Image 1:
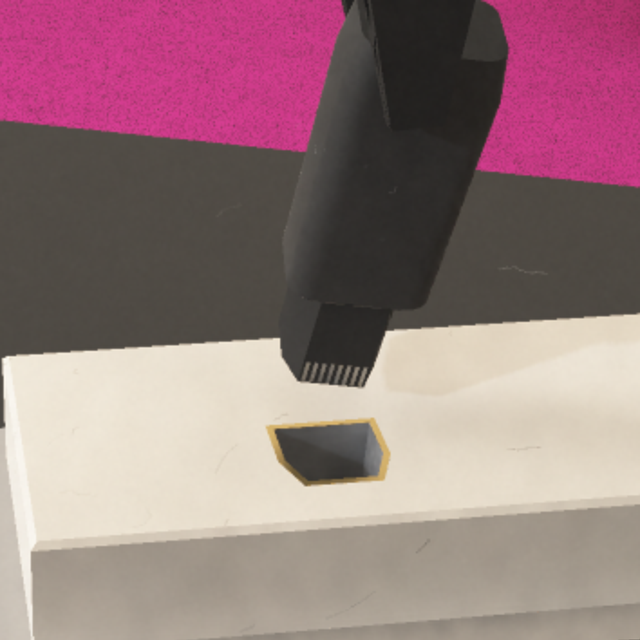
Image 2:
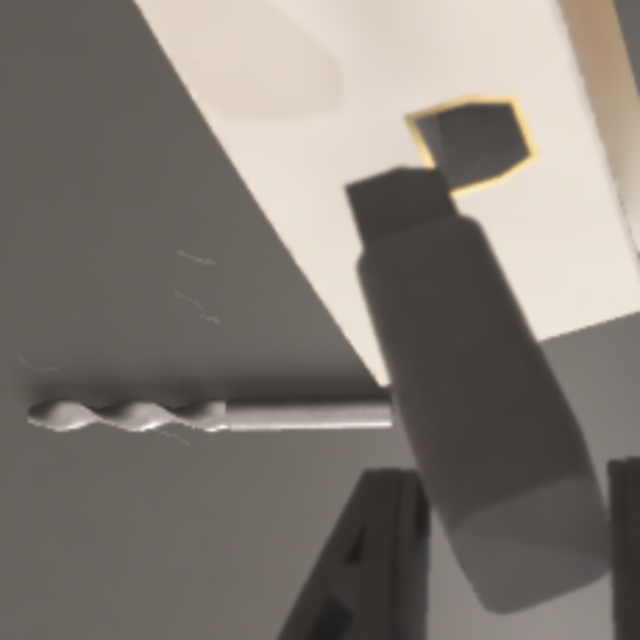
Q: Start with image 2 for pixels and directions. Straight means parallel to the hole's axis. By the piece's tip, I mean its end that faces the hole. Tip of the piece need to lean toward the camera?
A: Yes
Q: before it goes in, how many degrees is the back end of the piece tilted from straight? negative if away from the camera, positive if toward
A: +8°
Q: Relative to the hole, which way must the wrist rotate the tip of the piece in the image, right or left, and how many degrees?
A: Right, 10 degrees
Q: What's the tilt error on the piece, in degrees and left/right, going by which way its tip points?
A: 10° left
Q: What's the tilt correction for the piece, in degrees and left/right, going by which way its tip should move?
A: 10° right
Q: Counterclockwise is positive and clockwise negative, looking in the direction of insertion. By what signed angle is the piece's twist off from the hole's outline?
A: -7°
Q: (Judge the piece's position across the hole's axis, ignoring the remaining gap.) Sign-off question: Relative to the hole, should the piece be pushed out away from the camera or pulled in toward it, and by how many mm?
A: In toward the camera, 1.6 mm
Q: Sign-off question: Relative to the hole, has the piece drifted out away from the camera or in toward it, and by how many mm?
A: Out away from the camera, 1.6 mm
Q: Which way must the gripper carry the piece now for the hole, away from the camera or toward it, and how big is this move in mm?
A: Toward the camera, 1.6 mm.
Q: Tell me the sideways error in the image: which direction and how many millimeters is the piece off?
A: Left, 10.0 mm
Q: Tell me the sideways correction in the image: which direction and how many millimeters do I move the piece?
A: Right, 10.0 mm
